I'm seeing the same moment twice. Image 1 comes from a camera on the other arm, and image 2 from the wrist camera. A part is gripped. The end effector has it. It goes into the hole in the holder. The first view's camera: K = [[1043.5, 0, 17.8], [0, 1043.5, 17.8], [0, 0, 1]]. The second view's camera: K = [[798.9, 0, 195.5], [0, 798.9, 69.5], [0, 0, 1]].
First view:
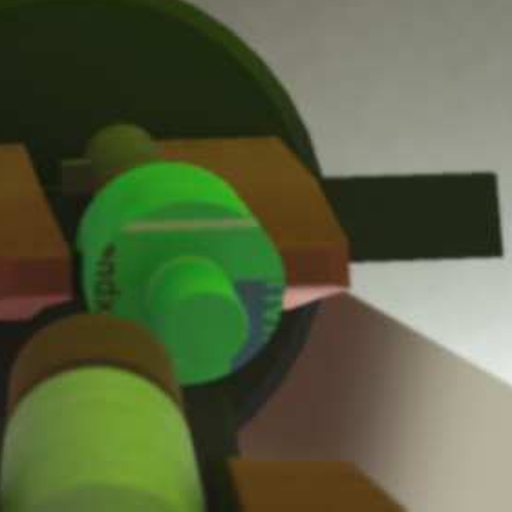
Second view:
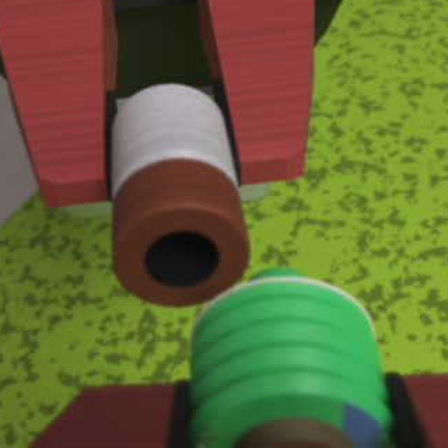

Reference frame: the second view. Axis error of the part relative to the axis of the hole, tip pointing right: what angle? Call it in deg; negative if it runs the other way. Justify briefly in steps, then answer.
Tip at (277, 291)
10 mm back along its center line: (284, 374)
If it were straight, that would be at (296, 372)
The difference has a component of 11.8 px left
At about 10.99 px/mm, that's 11.8 / 10.99 = 1.1 mm
Its back end leans asin(1.1 / 10) = 6° that way, so its tip points right
So: +6

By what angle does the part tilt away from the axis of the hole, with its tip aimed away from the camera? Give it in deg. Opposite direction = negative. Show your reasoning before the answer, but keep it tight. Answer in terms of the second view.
If it were straight, the part would be seen about 46° from end-on
It's seen about 46° from end-on
Its back end leans 46 - 46 = 0°
So: 0

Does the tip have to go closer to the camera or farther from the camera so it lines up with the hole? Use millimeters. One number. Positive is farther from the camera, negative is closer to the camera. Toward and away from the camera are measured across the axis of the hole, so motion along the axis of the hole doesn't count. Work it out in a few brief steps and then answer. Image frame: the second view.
Tip at (277, 291), hole at (181, 259)
Gap along the axis ≈ 1.1 mm
Pushed straight in, it lands at (275, 284)
Its miss has a component of 40.0 px farther from the camera
Scale that way ≈ 7.27 px/mm
Offset = 40.0 / 7.27 = 5.5 mm
So: -5.5
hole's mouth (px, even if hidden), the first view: (93, 389)
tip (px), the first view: (206, 330)
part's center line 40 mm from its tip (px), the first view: (125, 169)
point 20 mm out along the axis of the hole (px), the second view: (200, 439)
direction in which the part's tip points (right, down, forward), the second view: [0.02, -0.51, 0.86]
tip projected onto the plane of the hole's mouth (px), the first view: (207, 336)
